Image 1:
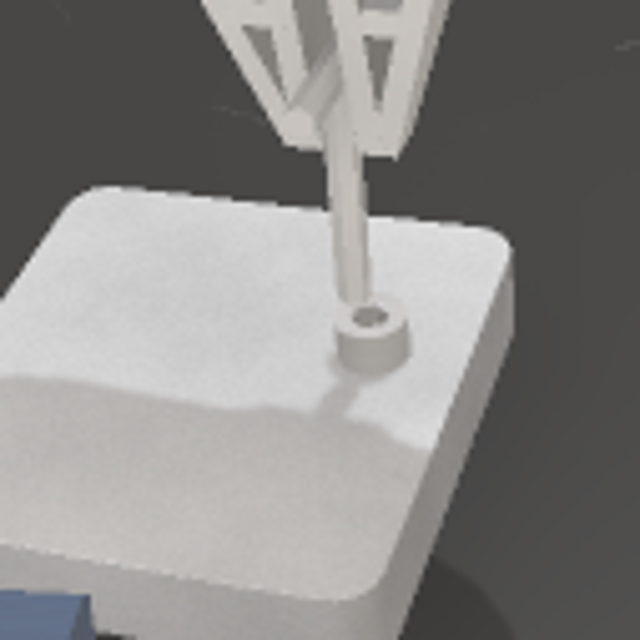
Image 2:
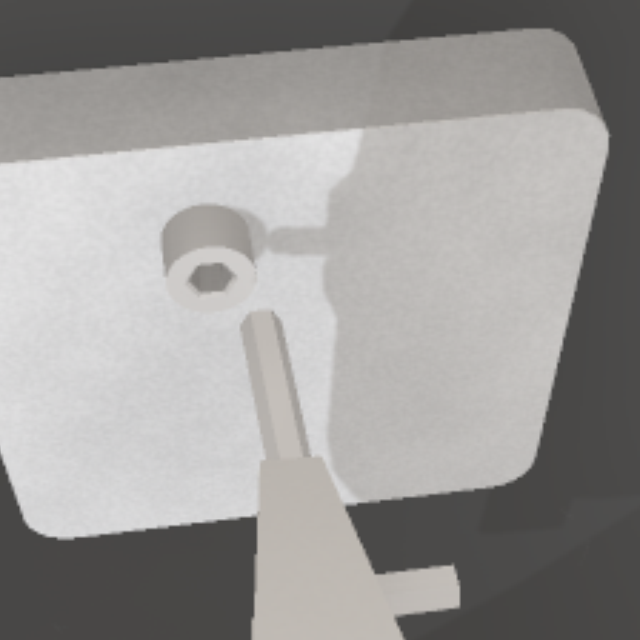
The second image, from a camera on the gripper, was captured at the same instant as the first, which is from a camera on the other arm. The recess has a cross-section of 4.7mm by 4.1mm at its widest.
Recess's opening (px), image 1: (370, 314)
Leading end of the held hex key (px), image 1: (354, 296)
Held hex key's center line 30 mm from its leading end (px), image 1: (339, 96)
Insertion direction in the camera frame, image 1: [0.05, 0.84, 0.55]
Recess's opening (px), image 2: (211, 280)
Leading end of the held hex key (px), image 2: (260, 321)
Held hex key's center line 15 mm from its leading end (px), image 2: (283, 433)
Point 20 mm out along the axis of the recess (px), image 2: (232, 432)
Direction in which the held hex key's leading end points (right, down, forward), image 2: [-0.18, -0.82, 0.55]
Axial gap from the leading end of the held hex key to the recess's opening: 6 mm
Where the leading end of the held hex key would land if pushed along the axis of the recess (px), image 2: (253, 277)
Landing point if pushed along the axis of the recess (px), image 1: (359, 335)
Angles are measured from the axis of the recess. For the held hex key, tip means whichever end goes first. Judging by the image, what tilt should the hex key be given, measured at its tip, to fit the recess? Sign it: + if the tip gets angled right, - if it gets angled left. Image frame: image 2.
2°
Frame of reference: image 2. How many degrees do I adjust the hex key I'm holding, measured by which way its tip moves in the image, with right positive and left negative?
2°
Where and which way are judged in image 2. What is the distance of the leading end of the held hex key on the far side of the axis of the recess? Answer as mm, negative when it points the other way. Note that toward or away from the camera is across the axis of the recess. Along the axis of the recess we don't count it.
0
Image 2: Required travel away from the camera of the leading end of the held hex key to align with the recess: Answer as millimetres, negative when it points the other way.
0
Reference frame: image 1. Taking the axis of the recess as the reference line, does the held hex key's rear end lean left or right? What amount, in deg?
Right, 2°
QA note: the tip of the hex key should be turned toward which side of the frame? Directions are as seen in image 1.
Right
